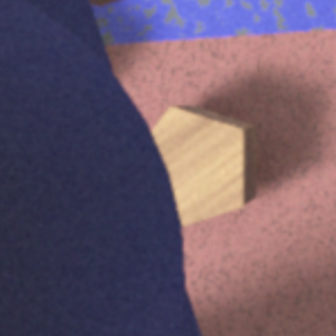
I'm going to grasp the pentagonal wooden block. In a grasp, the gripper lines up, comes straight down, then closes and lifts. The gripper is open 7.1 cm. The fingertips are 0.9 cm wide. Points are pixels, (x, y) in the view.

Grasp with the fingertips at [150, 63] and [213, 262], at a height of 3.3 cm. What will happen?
The fingers miss it, and close on air.
